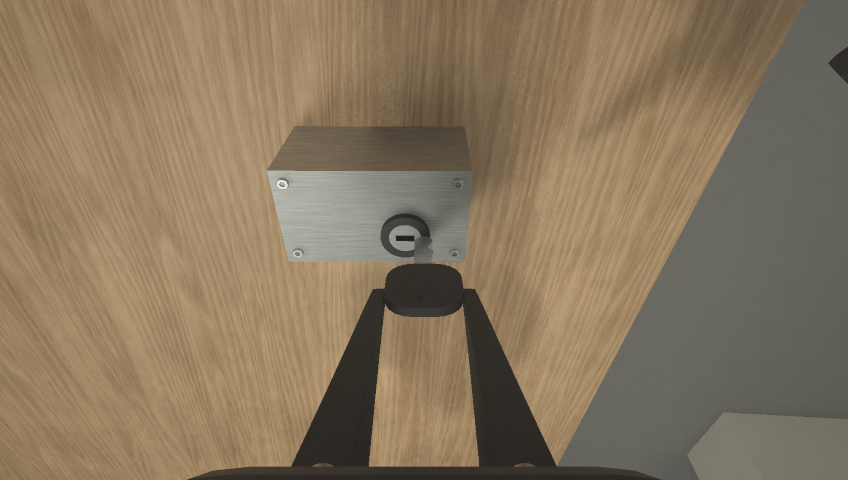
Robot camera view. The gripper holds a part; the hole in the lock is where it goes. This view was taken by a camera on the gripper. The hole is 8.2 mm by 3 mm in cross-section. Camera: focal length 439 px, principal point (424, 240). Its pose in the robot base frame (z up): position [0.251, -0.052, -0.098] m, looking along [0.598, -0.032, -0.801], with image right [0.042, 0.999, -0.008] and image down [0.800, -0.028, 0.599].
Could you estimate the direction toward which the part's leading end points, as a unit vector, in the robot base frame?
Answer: [0.14, -0.01, -0.99]
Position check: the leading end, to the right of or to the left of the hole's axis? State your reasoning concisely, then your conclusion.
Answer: Leading end at (423, 239), hole at (405, 238)
Gap along the axis ≈ 0.4 mm
Pushed straight in, it lands at (424, 238)
Its miss has a component of 18.8 px to the right
Scale that way ≈ 2.31 px/mm
Offset = 18.8 / 2.31 = 8.1 mm
Answer: right
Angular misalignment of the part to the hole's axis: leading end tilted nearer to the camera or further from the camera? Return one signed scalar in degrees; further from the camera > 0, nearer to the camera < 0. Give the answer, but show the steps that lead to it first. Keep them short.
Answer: Leading end at (423, 239)
50 mm back along its center line: (424, 310)
If it were straight, that would be at (422, 326)
The difference has a component of 14.9 px nearer to the camera
At about 2.06 px/mm, that's 14.9 / 2.06 = 7.2 mm
Its rear end leans asin(7.2 / 50) = 8° that way, so its leading end points further from the camera
Answer: 8
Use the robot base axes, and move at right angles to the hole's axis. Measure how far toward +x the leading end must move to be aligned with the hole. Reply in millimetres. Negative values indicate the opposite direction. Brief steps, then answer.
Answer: Move to the right ≈ -8.1 mm, along [0.09, 1.00, 0.00]
Move further from the camera ≈ 0.3 mm, along [1.00, -0.09, 0.00]
x: -8.1 × 0.09 + 0.3 × 1.0 = -0.4 mm
Answer: -0.4
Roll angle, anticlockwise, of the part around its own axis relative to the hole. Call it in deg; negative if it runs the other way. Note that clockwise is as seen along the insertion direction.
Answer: 0
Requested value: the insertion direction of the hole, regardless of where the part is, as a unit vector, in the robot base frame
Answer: [0.00, 0.00, -1.00]
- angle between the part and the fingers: 0°
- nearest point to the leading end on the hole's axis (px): (405, 238)
